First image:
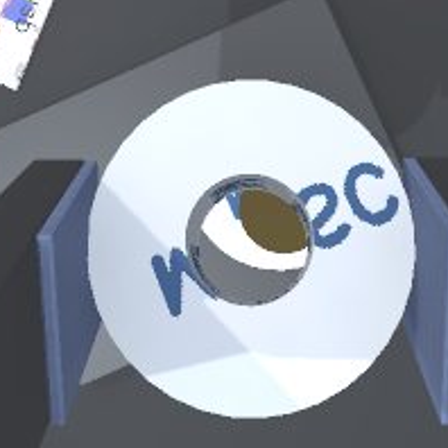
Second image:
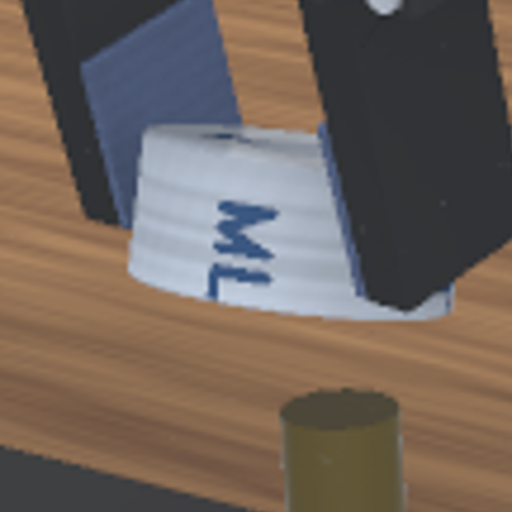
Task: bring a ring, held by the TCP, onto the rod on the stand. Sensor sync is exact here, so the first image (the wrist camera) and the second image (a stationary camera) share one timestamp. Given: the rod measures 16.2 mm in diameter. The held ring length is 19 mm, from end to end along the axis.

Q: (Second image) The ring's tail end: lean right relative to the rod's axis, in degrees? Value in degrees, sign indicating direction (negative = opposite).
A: 10

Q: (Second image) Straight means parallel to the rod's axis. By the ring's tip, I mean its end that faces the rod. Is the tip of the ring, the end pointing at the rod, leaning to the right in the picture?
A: No

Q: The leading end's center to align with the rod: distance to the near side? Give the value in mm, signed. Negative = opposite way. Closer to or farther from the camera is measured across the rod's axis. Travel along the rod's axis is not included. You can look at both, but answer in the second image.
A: 2

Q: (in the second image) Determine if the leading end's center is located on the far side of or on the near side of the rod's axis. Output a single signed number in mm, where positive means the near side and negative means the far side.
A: -2

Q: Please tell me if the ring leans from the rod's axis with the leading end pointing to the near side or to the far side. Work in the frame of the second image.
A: near side

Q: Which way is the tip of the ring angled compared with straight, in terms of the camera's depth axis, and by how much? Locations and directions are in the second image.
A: Toward the camera, 10°

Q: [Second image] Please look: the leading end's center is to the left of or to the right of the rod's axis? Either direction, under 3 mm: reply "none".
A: left
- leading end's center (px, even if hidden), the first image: (252, 244)
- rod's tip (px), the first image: (283, 208)
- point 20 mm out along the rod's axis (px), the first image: (287, 229)
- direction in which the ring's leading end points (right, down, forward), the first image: [0.04, 0.28, 0.96]
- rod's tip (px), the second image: (340, 409)
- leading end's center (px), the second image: (289, 291)
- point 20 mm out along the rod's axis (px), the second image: (332, 266)
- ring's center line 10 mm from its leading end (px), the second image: (298, 216)
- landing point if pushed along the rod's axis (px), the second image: (296, 406)
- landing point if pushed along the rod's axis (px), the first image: (253, 225)

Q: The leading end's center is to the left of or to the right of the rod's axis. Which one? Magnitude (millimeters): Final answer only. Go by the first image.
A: 5 mm left
